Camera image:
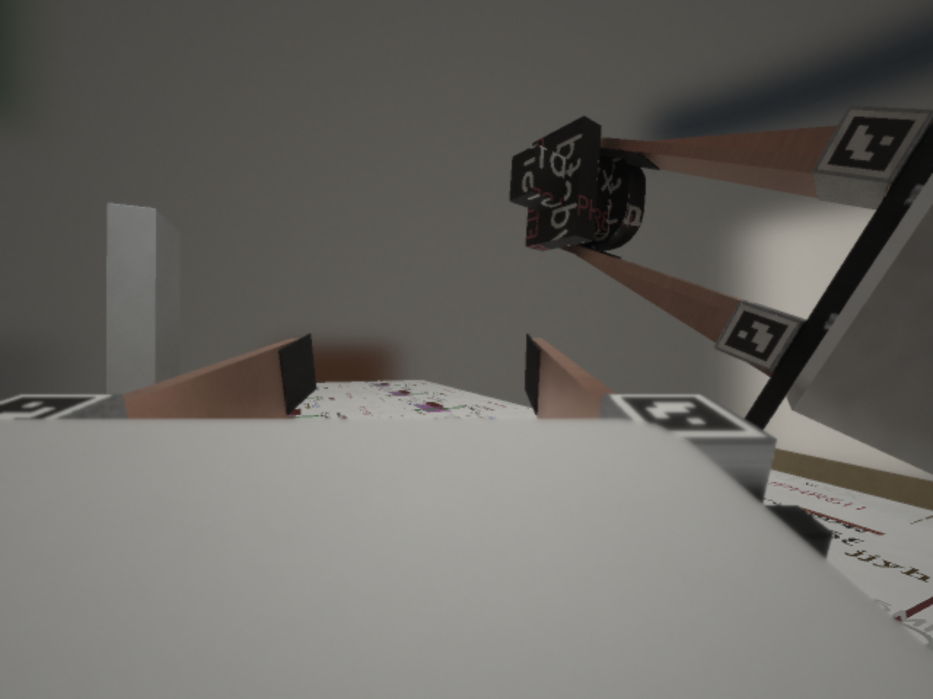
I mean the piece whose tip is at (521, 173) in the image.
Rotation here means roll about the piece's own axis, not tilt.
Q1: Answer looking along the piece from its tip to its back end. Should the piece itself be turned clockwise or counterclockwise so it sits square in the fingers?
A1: clockwise
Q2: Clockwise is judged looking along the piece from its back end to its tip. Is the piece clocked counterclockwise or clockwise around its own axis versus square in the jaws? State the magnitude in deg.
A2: 23° clockwise
